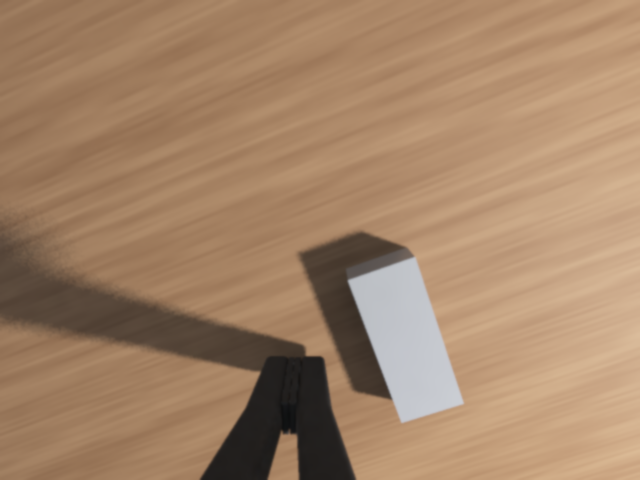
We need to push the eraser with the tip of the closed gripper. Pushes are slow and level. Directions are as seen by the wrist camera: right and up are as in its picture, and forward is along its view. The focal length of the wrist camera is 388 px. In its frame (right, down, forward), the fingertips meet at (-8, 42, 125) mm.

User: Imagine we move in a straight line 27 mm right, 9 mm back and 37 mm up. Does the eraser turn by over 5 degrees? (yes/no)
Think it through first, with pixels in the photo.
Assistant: The push goes from (295, 370) to (383, 256).
In the photo, it goes mostly up.
The center of mass is at (404, 335).
The push's line passes left of the center of mass.
Pushing up, left of the center of mass, turns it clockwise.
Answer: yes

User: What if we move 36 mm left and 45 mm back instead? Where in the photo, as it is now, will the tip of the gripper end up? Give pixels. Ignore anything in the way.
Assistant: (107, 443)
